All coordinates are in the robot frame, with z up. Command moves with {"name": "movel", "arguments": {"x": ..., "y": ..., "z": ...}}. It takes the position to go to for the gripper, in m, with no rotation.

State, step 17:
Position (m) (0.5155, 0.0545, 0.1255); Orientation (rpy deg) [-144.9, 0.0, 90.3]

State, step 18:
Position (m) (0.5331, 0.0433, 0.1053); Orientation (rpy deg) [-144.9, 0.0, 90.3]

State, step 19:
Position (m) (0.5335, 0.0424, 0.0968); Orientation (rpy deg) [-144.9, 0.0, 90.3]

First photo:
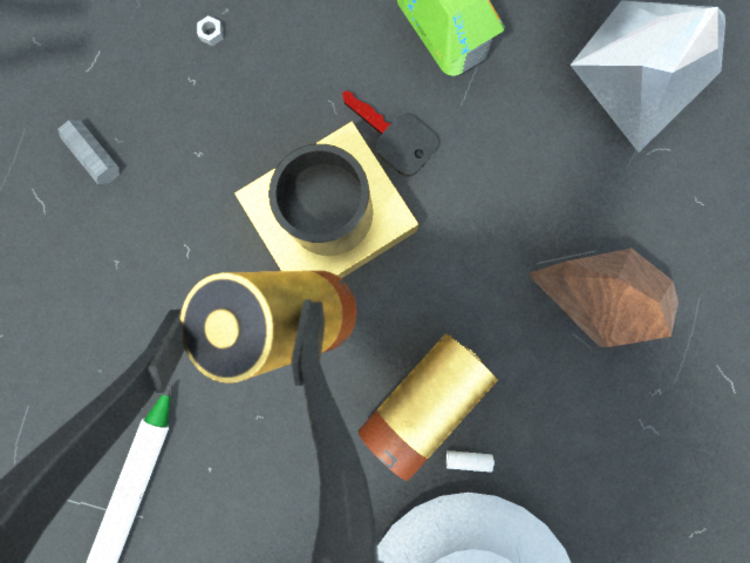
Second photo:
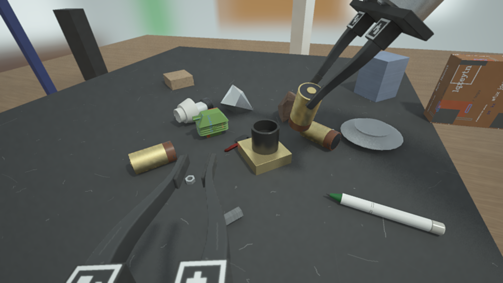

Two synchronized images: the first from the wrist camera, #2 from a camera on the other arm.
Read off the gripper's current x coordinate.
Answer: 0.5335
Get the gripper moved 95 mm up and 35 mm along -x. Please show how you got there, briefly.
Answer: Now at (0.5335, 0.0424, 0.0968)
Move by (-0.0350, 0.0000, 0.0950)
x: 0.5335 - 0.0350 = 0.4985
y: 0.0424 + 0.0000 = 0.0424
z: 0.0968 + 0.0950 = 0.1918
So: {"name": "movel", "arguments": {"x": 0.4985, "y": 0.0424, "z": 0.1918}}
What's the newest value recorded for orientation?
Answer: [-144.9, 0.0, 90.3]
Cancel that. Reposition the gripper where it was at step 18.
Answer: {"name": "movel", "arguments": {"x": 0.5331, "y": 0.0433, "z": 0.1053}}
